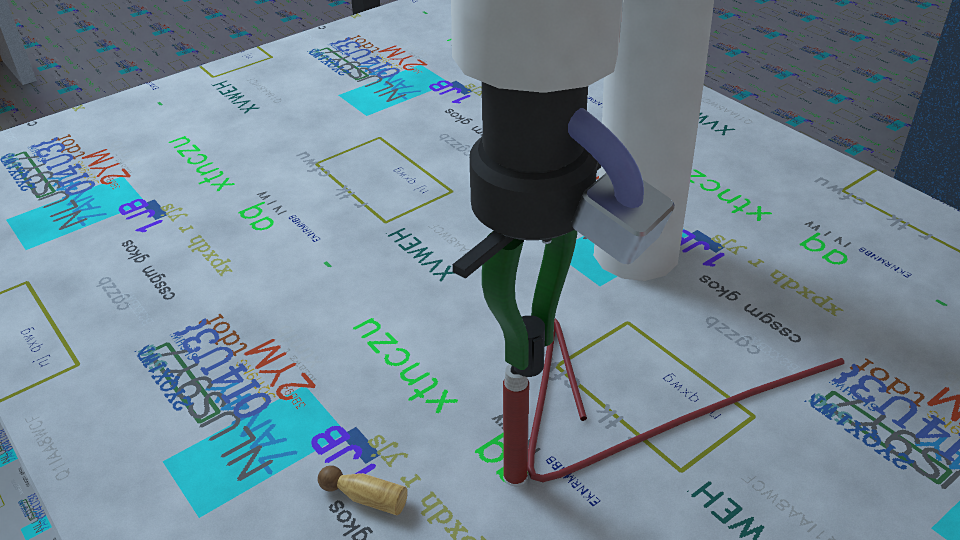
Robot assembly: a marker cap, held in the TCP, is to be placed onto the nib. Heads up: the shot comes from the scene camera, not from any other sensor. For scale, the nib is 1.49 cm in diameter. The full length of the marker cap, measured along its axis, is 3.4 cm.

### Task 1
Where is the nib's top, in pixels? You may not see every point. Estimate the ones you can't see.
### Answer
[516, 361]

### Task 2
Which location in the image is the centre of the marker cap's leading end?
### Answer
[528, 365]

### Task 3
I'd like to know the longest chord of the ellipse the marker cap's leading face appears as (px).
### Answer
31 px

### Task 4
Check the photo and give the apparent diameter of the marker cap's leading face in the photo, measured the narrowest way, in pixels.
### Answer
23 px

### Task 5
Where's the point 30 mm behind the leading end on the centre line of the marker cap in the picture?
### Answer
[529, 331]

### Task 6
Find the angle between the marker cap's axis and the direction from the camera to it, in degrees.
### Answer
42°

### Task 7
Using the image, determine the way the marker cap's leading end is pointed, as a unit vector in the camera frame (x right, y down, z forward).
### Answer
[0.02, 0.74, 0.67]

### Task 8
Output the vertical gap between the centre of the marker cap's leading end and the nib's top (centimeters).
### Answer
0.19 cm

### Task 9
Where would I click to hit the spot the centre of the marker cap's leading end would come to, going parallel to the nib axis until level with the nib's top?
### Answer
[528, 368]

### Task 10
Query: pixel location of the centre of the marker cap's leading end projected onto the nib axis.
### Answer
[516, 359]

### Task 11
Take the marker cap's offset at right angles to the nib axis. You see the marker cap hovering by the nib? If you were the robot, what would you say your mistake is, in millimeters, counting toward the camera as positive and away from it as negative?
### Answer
+5.1 mm
